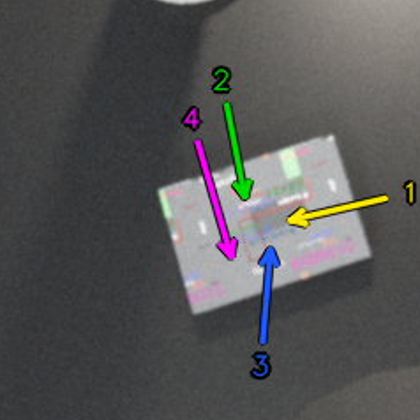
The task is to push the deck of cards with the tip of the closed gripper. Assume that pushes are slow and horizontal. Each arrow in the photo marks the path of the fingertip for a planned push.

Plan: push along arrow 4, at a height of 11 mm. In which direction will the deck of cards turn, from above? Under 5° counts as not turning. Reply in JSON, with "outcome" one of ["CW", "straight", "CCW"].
{"outcome": "CCW"}
